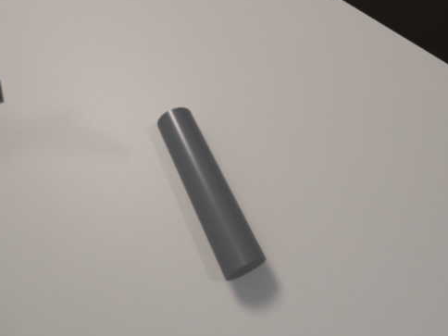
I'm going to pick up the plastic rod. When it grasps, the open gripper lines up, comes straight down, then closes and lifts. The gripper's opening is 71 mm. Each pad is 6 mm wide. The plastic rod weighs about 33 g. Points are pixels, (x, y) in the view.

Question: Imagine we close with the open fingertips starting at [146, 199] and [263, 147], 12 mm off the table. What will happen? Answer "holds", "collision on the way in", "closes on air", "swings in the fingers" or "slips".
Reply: holds
